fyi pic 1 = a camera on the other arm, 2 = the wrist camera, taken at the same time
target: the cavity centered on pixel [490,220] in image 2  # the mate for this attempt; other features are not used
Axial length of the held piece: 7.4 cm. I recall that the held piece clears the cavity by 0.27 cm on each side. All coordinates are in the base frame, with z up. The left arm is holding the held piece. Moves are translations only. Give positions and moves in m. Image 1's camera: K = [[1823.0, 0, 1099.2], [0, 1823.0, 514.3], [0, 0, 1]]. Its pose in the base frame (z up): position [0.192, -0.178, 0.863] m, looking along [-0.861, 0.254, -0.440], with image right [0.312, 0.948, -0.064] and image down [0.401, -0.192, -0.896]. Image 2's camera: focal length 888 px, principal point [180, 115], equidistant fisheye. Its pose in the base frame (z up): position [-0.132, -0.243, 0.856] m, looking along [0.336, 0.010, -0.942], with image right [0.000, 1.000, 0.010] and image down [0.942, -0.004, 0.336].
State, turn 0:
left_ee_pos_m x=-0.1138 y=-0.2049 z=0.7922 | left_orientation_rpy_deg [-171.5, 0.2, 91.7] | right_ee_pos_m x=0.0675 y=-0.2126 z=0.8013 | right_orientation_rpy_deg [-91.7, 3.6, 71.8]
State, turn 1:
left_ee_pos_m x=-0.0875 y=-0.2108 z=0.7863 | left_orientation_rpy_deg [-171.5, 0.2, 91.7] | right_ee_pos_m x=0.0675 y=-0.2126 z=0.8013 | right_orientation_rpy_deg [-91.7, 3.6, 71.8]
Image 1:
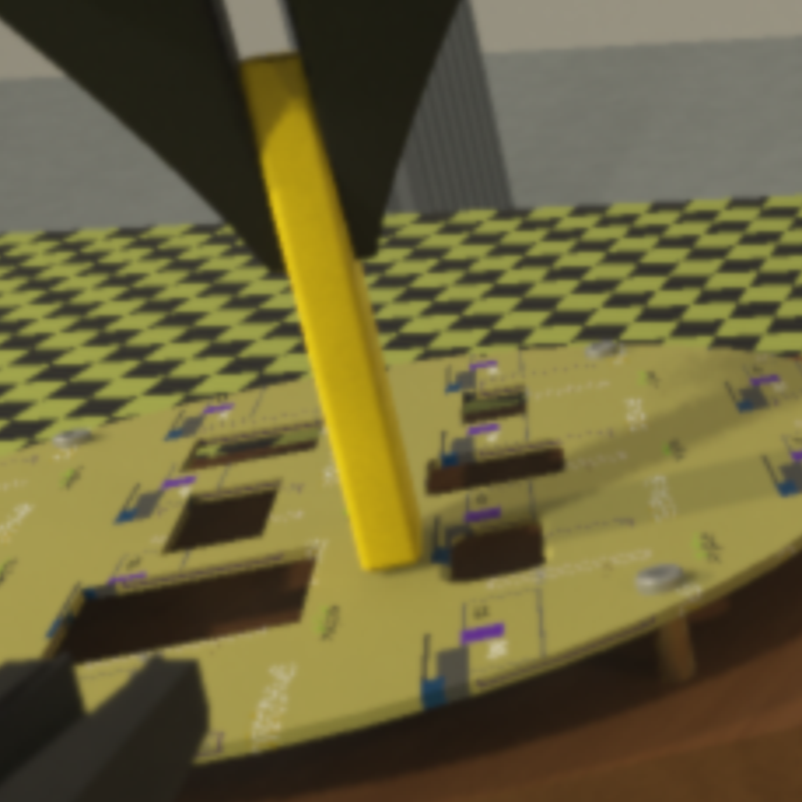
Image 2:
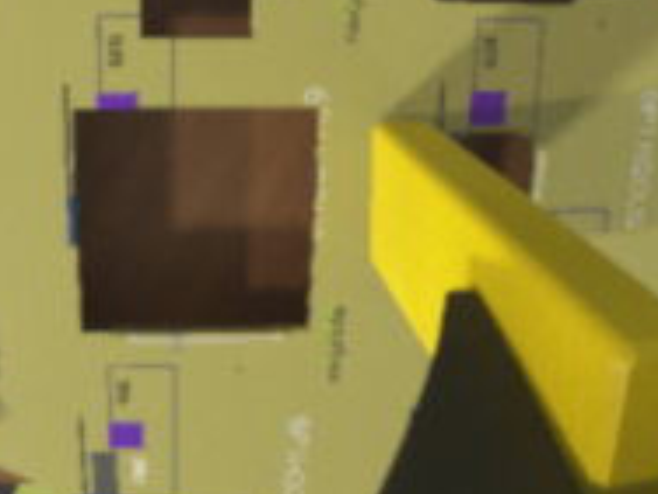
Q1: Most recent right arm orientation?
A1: [-91.7, 3.6, 71.8]
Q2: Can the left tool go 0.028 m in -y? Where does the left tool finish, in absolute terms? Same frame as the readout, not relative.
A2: x=-0.0875 y=-0.2388 z=0.7863
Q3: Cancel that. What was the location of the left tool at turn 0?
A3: x=-0.1138 y=-0.2049 z=0.7922
